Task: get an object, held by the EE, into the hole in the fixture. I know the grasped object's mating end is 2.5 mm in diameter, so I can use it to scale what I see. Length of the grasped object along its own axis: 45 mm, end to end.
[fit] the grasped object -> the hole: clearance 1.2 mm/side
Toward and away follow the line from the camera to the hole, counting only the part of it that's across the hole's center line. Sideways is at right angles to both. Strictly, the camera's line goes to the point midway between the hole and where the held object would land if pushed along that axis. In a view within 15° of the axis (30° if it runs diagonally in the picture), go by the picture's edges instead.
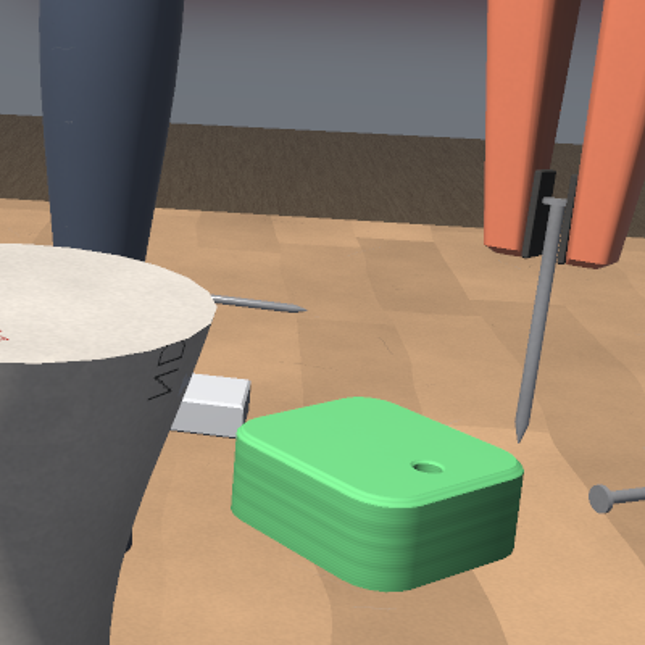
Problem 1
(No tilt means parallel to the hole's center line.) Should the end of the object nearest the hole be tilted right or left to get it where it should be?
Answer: right

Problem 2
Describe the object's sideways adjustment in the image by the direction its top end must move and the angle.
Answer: Left, 2°

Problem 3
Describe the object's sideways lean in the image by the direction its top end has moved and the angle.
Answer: Right, 2°

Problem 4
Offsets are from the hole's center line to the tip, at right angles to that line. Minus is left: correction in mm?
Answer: -14.5 mm

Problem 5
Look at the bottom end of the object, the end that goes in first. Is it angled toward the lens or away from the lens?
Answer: toward

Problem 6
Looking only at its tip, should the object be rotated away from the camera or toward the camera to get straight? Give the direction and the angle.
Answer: Away from the camera, 7°

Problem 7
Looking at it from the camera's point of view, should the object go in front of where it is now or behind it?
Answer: front

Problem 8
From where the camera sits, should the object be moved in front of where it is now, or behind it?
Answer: in front

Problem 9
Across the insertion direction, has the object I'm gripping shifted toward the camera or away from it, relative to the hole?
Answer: It has shifted away from the camera.
